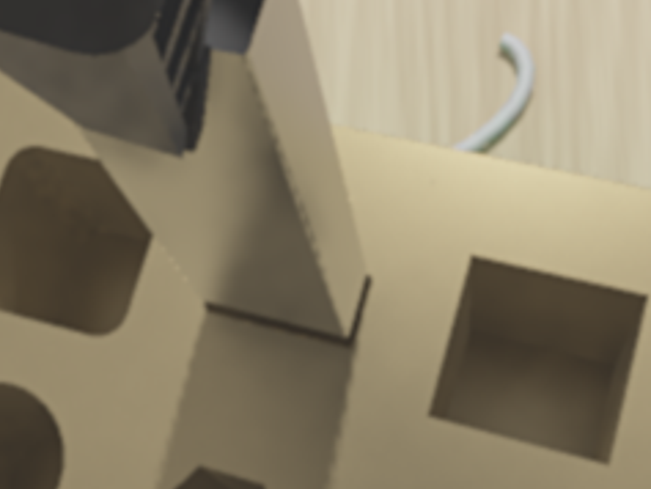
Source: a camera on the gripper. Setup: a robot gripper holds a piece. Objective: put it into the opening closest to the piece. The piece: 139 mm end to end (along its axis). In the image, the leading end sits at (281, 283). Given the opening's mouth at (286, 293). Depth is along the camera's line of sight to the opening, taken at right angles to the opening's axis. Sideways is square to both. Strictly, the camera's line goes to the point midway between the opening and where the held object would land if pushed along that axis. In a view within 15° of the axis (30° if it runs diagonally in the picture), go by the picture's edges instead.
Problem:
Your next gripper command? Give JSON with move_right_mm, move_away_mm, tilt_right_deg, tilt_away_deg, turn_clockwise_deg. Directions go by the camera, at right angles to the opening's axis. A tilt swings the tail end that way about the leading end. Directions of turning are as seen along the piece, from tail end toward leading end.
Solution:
{"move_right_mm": 0.0, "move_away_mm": 0.0, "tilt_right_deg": 0, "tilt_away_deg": 0, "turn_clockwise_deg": 0}
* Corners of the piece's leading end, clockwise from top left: (218, 231), (367, 267), (347, 337), (197, 298)
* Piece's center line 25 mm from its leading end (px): (265, 249)
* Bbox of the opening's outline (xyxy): [203, 242, 371, 347]
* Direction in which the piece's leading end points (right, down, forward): [0.24, 0.30, 0.92]
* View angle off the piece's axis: 18°
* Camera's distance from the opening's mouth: 29.9 cm
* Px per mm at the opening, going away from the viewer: 4.1
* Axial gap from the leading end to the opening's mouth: 8 mm
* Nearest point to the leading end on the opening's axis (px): (281, 283)
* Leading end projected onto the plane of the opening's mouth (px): (286, 293)
